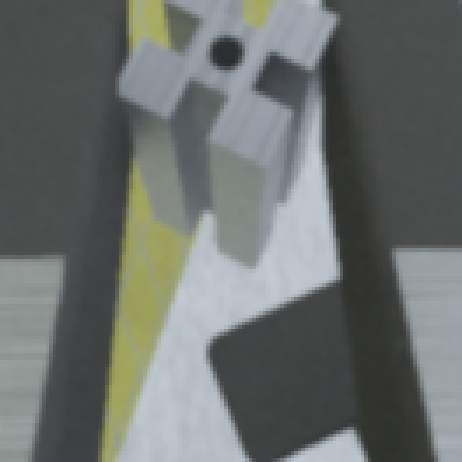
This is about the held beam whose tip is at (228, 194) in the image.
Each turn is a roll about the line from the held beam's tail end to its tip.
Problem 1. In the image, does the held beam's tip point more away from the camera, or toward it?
away
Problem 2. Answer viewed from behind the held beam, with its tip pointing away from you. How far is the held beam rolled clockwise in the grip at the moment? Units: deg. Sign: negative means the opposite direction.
28
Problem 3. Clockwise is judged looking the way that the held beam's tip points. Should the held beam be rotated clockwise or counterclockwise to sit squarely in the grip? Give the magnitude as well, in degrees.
counterclockwise, 28°
